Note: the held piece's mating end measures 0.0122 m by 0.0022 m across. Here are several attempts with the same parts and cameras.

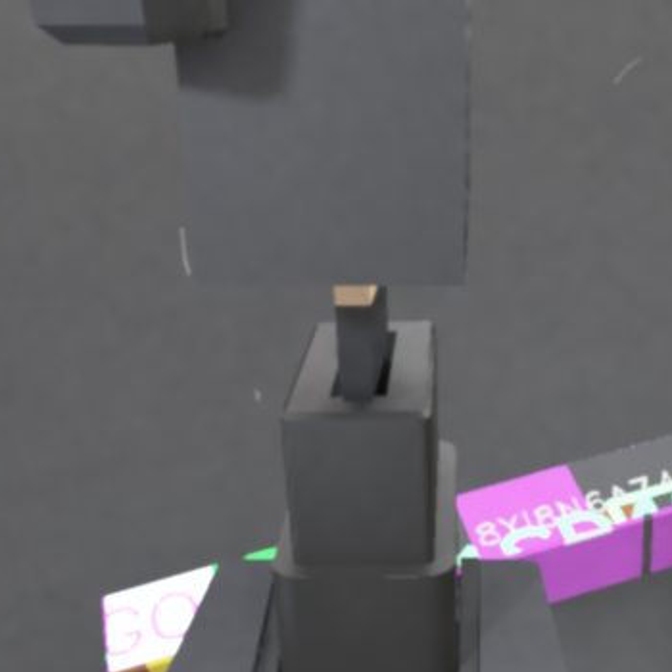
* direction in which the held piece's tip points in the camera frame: [0.01, 0.92, 0.39]

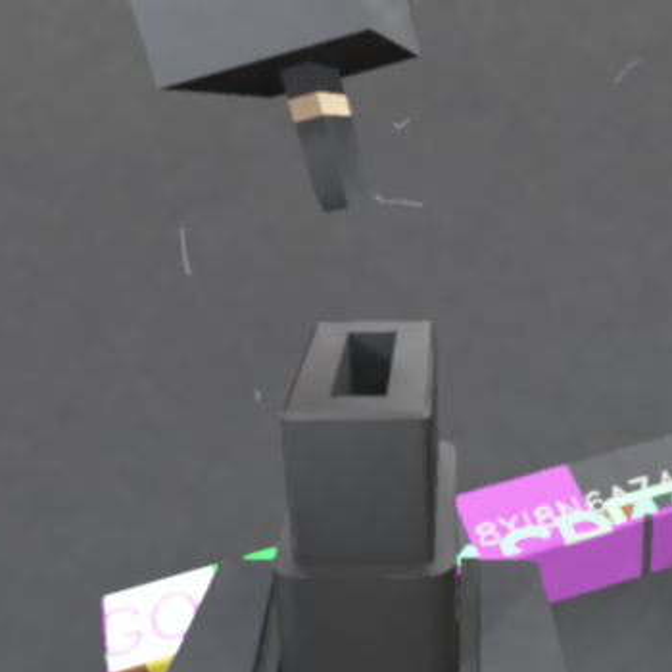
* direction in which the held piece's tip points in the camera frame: [0.25, 0.93, 0.27]

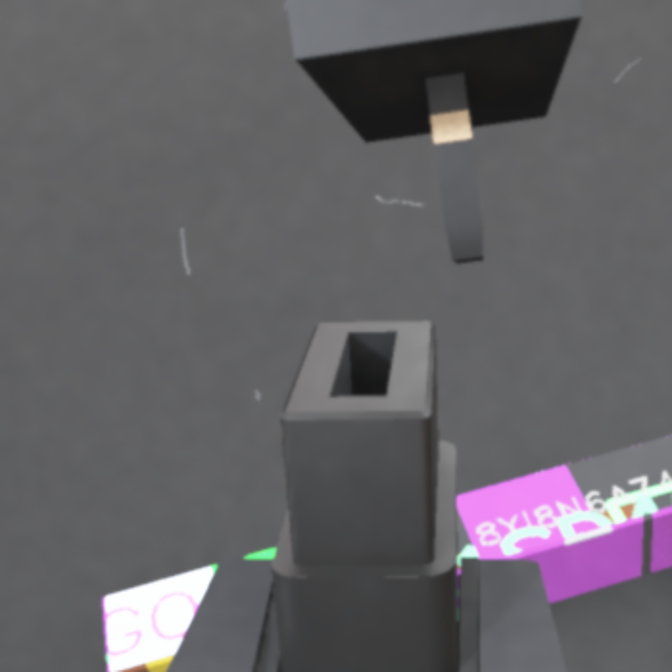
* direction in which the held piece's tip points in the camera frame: [0.13, 0.98, 0.15]

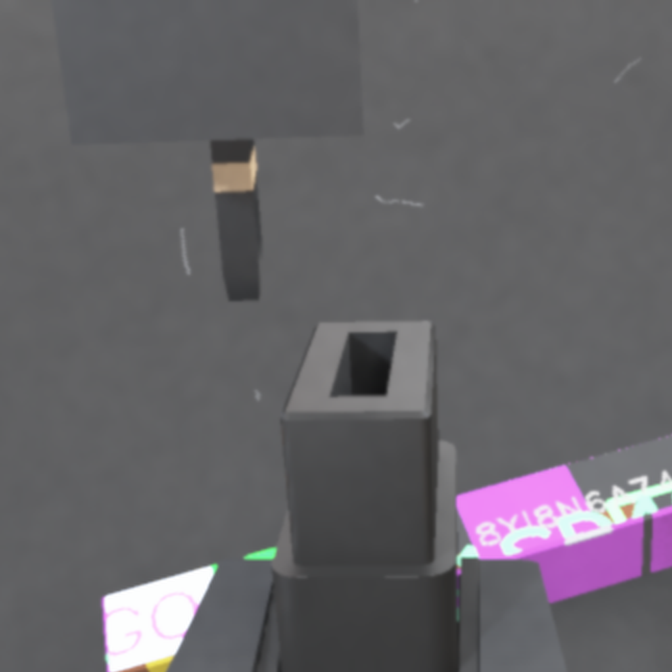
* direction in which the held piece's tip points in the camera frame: [0.02, 0.93, 0.36]

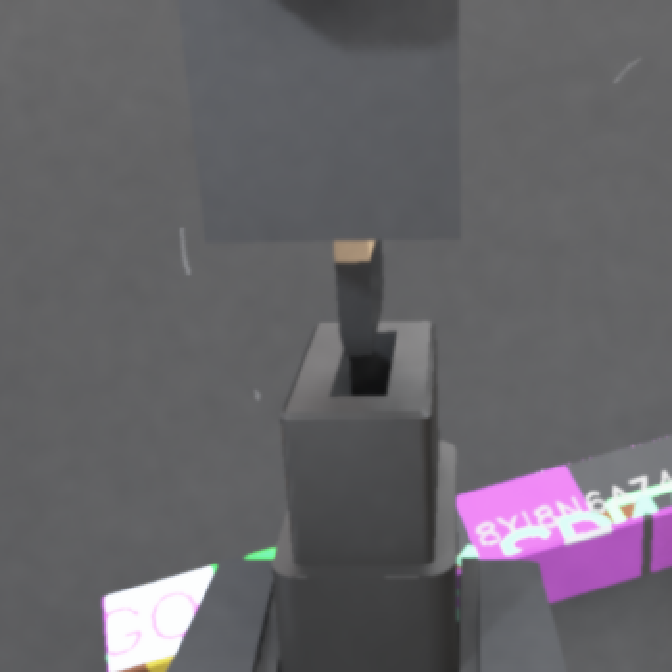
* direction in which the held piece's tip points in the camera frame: [0.02, 0.91, 0.42]

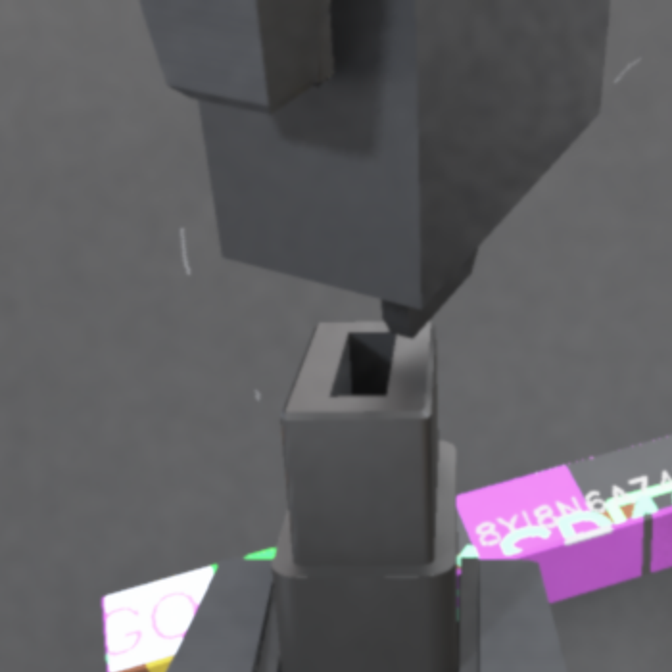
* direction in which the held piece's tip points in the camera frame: [0.00, 0.76, 0.65]

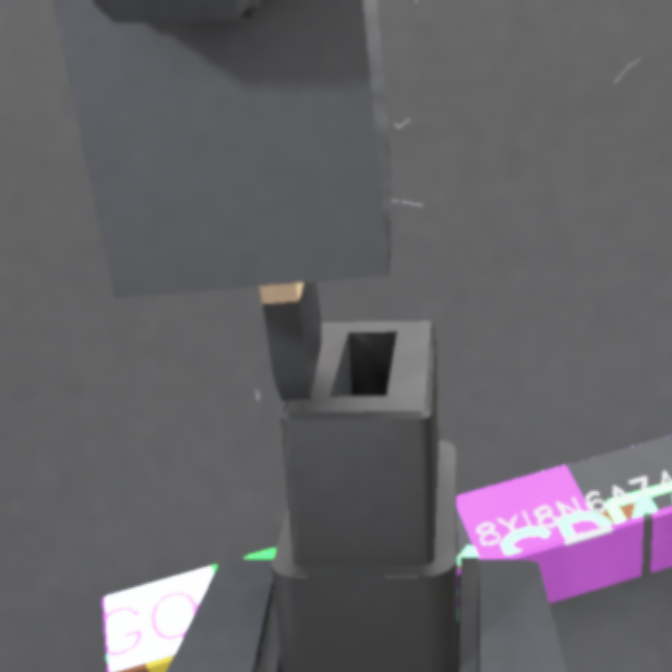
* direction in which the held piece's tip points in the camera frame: [0.08, 0.90, 0.42]

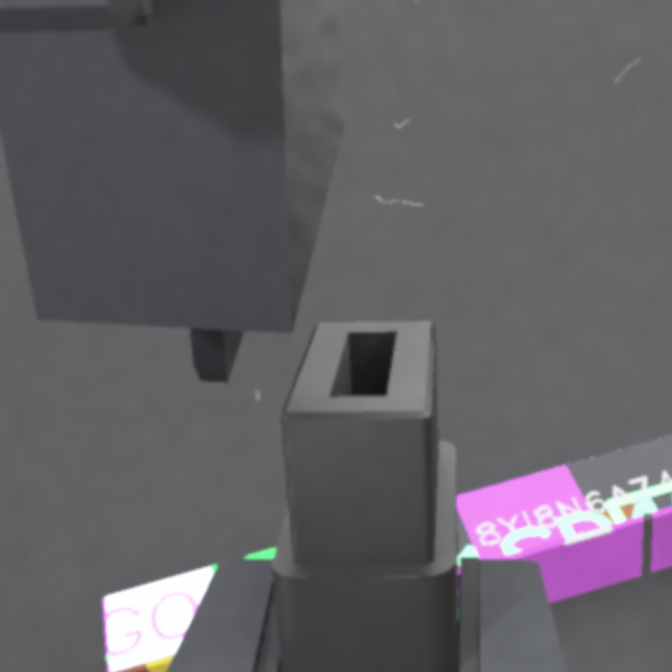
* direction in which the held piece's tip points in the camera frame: [-0.05, 0.80, 0.60]
